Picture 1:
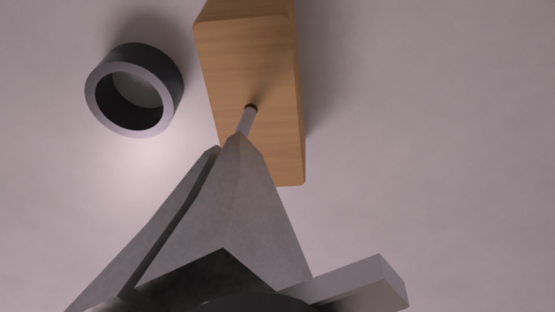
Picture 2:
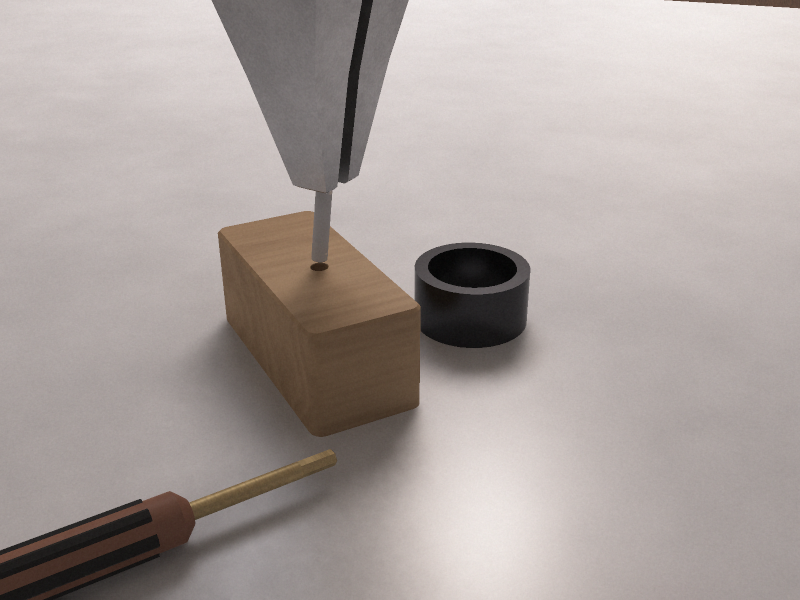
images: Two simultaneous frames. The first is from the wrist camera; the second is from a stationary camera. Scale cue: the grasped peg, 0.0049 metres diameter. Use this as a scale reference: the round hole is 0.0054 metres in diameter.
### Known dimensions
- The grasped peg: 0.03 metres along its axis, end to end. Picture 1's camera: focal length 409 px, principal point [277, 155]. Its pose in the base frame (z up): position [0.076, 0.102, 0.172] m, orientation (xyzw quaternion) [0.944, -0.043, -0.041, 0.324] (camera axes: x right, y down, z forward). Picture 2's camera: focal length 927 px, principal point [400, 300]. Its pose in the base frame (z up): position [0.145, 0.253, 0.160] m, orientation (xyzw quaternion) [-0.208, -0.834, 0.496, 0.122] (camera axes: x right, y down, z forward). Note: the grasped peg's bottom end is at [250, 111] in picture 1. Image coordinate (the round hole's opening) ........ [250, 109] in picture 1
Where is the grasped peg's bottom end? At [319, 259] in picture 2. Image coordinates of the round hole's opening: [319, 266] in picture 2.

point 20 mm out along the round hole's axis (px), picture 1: [245, 138]
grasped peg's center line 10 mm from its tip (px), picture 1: [244, 127]
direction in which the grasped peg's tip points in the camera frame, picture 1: [0.18, -0.65, 0.73]
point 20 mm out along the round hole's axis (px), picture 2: [316, 205]
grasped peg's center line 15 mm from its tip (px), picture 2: [322, 212]
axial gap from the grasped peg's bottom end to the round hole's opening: 2.6 mm
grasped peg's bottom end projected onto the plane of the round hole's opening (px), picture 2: [319, 267]
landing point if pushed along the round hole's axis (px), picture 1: [251, 108]
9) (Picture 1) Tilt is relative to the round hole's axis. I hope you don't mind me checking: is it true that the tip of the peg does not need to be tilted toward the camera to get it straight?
Yes
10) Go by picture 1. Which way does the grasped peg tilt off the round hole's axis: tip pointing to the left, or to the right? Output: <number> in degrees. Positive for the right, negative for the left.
7
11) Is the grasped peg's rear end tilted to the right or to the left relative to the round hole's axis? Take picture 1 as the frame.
left
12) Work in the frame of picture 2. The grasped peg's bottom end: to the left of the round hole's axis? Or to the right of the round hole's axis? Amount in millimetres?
right, 0.1 mm
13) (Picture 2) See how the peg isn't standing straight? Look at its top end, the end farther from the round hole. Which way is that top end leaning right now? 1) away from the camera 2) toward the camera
1
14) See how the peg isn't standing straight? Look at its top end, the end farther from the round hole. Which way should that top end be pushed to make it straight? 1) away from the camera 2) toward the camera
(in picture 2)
2
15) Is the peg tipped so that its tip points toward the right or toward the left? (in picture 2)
Its tip points toward the left.
